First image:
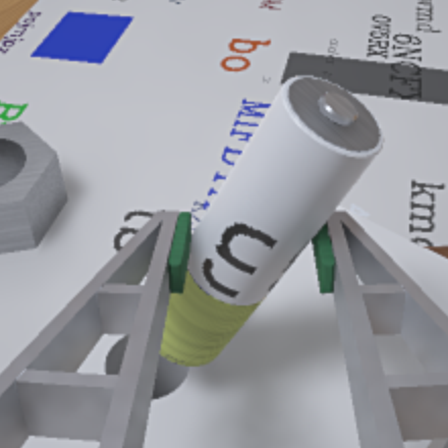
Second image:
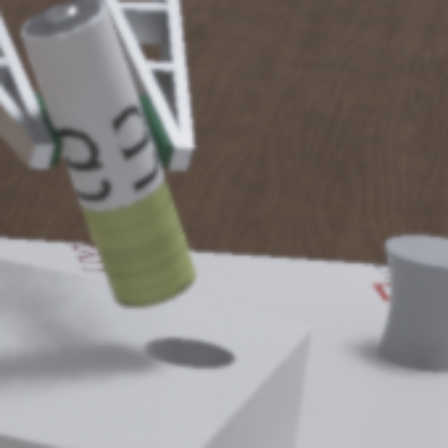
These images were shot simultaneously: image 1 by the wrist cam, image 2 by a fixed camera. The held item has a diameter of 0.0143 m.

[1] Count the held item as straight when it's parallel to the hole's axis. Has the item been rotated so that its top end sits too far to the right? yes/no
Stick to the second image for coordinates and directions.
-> no

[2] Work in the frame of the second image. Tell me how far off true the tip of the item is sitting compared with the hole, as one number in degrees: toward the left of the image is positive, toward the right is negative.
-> -23°

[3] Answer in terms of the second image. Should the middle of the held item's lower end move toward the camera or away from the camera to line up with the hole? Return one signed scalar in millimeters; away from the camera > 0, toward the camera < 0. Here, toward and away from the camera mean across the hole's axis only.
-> +2.6

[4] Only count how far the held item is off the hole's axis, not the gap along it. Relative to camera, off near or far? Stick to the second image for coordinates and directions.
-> Near

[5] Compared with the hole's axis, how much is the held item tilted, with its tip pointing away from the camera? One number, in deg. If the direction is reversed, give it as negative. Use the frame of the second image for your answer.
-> +10

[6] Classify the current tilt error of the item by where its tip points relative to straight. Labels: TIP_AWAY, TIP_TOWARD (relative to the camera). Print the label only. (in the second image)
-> TIP_AWAY
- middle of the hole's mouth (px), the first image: (147, 363)
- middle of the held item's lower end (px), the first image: (183, 330)
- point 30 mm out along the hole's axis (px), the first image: (125, 253)
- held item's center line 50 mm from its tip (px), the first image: (335, 112)
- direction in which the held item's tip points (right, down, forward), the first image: [-0.43, 0.72, 0.55]
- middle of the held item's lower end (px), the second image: (155, 288)
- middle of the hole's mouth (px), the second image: (189, 353)
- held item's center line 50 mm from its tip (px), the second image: (62, 17)
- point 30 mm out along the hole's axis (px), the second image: (211, 180)
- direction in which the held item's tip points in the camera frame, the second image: [0.33, 0.88, 0.35]
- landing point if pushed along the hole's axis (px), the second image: (147, 352)
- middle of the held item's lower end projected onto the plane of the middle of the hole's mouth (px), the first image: (187, 366)
